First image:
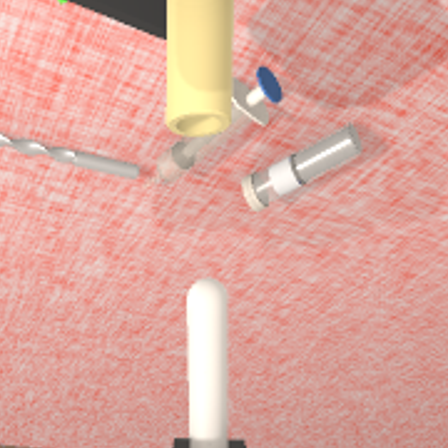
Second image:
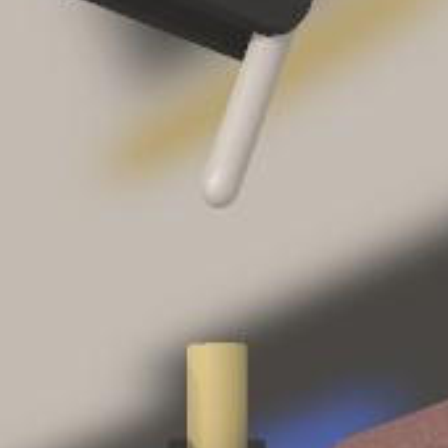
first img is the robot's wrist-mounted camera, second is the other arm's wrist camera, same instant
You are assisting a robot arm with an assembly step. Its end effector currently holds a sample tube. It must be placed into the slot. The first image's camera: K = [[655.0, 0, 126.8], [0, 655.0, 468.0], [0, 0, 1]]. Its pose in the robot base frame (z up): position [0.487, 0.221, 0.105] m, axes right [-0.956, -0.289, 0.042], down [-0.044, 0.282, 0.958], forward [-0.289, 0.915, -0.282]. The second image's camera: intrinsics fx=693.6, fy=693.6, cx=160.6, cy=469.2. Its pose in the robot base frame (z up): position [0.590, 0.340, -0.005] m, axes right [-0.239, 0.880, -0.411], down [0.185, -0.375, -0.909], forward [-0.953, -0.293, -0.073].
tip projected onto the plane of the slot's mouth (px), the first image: (209, 124)
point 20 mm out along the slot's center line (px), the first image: (197, 229)
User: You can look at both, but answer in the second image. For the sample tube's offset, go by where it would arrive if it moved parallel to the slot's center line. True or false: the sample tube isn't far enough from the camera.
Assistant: False
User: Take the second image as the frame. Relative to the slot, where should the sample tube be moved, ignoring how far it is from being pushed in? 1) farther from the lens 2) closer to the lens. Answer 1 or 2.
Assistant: 2
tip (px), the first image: (207, 278)
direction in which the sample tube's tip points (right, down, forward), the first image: [-0.06, -0.89, -0.46]
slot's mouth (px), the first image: (198, 125)
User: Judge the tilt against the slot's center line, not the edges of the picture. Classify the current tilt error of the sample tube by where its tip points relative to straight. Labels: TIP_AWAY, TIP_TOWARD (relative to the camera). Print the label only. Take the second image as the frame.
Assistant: TIP_TOWARD
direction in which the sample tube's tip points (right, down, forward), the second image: [-0.33, 0.94, 0.02]
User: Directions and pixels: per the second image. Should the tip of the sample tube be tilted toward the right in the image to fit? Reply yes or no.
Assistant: yes
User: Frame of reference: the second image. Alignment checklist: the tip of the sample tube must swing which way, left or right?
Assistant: right
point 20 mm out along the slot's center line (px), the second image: (216, 250)
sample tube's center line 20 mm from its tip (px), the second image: (244, 117)
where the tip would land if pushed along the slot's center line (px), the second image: (213, 345)
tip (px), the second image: (213, 205)
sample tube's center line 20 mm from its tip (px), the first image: (207, 372)
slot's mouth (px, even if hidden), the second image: (216, 344)
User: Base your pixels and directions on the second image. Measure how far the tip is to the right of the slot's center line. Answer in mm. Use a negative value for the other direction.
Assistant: -1
